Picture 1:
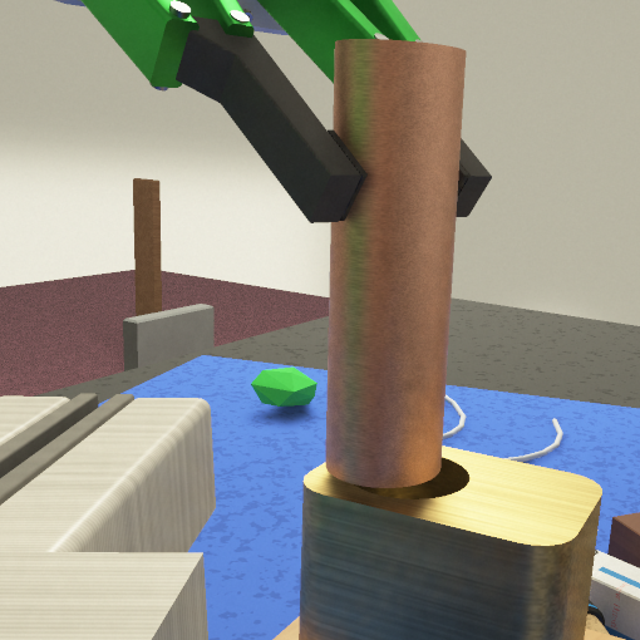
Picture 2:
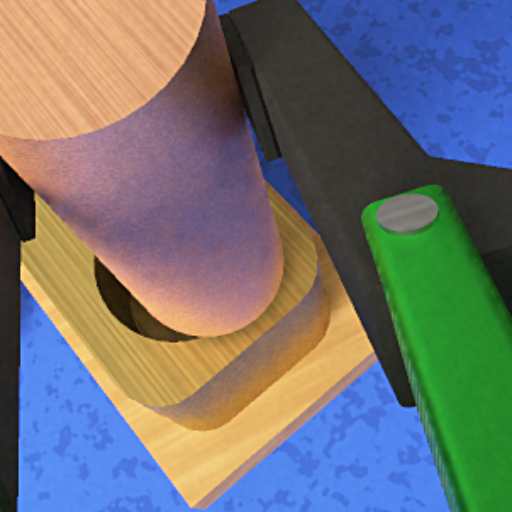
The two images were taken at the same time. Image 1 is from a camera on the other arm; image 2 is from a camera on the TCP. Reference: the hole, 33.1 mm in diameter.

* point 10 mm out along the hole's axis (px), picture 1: (410, 438)
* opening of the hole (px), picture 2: (172, 259)
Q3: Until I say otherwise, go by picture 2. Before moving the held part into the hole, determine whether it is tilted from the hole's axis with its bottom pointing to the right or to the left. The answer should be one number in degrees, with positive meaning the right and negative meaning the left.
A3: -1
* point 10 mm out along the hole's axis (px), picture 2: (163, 246)
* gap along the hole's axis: 3 mm
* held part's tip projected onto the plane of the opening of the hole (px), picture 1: (382, 475)
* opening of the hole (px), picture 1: (408, 473)
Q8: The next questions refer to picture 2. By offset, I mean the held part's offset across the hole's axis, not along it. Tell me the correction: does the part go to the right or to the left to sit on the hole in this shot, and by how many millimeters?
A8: To the left, 7 millimeters
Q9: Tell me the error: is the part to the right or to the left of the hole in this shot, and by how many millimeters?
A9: To the right, 7 millimeters
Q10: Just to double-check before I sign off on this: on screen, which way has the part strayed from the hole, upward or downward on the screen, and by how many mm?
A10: Downward, 1 mm
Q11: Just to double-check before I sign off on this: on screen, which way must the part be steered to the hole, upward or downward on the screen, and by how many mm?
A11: Upward, 1 mm
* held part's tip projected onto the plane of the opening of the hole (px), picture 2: (207, 262)
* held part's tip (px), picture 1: (383, 464)
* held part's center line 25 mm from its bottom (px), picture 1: (387, 373)
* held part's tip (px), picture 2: (204, 258)
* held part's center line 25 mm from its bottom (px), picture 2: (183, 222)
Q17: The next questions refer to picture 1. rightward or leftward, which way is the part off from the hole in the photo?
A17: leftward
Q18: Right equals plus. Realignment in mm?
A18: 7 mm
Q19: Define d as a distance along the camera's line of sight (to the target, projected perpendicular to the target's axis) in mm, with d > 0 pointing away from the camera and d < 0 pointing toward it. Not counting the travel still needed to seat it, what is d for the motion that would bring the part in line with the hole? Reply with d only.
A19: 2
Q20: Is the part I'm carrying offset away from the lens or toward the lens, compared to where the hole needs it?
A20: It's offset toward the lens.
